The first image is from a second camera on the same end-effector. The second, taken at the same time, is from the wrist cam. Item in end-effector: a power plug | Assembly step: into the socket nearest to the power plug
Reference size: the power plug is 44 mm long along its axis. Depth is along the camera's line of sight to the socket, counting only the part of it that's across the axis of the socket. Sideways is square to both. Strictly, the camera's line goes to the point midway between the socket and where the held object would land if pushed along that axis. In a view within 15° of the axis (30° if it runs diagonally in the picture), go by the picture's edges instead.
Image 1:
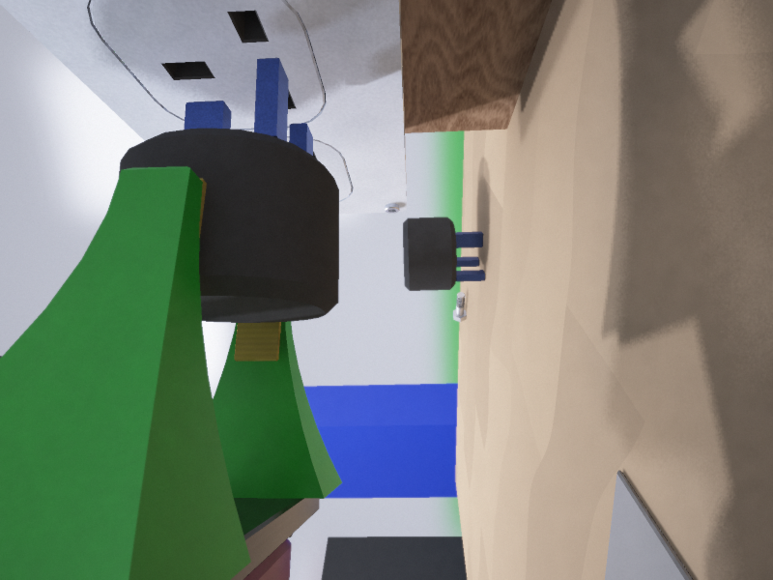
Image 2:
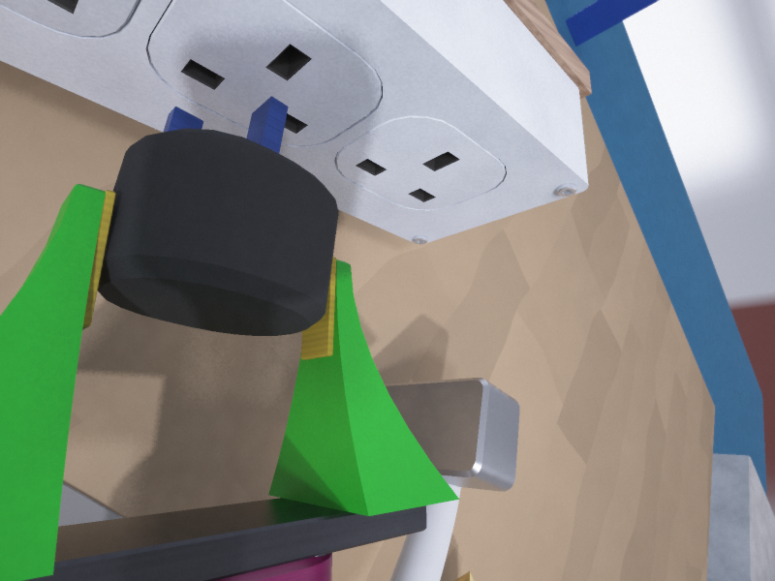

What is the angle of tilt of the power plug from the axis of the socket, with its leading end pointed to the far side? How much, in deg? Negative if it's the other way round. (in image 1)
-3
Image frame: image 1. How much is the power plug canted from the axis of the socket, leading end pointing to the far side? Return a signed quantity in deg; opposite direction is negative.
-3
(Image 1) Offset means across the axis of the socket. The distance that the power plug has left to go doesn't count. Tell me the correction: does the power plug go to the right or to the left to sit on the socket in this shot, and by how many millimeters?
To the left, 4.7 millimeters
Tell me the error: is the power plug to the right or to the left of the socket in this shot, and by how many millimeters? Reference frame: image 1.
To the right, 4.7 millimeters
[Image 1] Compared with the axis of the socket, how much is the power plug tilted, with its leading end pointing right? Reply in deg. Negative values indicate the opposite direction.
-1
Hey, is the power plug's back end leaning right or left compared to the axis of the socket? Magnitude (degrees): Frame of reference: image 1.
Right, 1°
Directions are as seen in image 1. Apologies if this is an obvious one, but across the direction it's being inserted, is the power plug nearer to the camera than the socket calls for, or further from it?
nearer
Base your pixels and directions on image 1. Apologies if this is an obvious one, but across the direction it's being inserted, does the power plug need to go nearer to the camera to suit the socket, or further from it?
further
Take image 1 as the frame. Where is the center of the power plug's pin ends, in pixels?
(244, 103)
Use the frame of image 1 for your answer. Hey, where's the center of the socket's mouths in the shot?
(223, 69)
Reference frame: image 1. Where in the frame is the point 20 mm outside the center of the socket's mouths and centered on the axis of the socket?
(215, 153)
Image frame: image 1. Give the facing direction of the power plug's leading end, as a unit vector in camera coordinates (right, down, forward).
[-0.02, -0.98, 0.20]
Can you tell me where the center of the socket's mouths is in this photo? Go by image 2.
(269, 80)
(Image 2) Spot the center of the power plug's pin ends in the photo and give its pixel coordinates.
(252, 123)
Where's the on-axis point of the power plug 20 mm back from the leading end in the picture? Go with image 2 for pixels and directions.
(235, 202)
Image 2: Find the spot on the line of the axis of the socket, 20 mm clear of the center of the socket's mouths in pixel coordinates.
(257, 159)
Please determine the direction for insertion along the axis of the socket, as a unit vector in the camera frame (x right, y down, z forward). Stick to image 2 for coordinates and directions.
[0.04, -0.95, 0.31]
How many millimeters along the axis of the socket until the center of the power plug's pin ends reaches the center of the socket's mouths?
8.6 mm
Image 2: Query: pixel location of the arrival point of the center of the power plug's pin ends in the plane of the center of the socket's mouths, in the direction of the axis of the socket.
(257, 91)
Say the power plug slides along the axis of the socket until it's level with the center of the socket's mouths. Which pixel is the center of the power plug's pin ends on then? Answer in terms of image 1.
(246, 68)
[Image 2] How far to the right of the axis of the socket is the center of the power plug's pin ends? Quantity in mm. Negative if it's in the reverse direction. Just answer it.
-2.2
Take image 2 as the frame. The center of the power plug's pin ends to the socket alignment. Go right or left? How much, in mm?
Right, 2.2 mm
